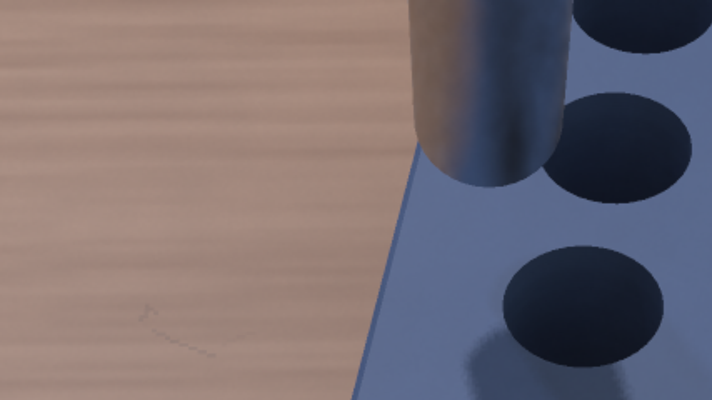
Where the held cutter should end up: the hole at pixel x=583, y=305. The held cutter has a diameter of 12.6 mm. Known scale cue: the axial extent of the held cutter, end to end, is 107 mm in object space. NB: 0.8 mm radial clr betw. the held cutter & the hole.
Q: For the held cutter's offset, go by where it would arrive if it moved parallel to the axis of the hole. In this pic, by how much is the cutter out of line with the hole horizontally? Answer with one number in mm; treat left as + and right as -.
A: +7.9 mm
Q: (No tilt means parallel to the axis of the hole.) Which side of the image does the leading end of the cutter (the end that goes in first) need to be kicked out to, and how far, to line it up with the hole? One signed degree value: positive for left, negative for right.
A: -2°
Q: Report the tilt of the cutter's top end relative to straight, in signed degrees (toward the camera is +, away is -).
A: +24°
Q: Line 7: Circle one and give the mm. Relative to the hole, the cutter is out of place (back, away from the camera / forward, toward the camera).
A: Back, away from the camera, 7.4 mm
